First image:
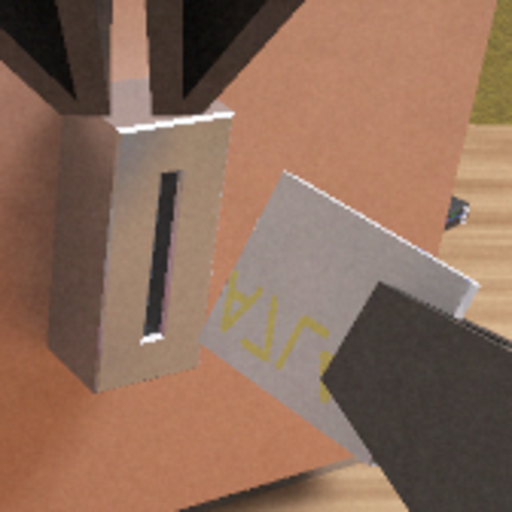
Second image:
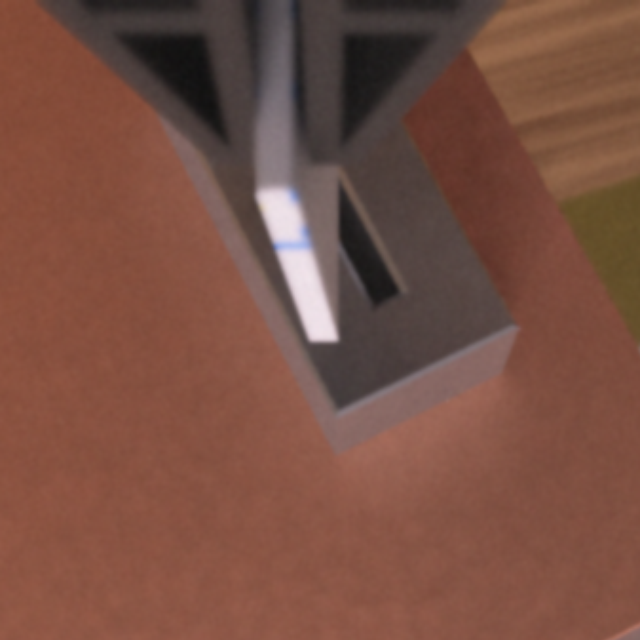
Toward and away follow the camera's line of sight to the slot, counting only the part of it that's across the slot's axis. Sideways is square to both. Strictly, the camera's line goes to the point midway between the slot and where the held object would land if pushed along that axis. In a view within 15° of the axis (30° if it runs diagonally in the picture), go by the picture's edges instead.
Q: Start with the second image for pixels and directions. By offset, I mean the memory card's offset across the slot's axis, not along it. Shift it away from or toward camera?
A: Away

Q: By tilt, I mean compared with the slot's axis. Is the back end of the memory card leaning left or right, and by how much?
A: Left, 5°

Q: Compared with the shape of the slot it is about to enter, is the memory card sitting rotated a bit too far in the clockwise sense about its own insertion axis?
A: Yes

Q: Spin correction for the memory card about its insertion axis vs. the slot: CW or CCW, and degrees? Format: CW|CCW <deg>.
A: CCW 27

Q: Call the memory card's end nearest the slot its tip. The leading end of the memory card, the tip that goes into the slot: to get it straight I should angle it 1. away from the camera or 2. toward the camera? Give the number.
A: 2

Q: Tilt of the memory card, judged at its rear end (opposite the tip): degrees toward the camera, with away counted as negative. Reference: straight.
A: 3°

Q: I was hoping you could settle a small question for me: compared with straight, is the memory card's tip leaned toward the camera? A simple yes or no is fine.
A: No
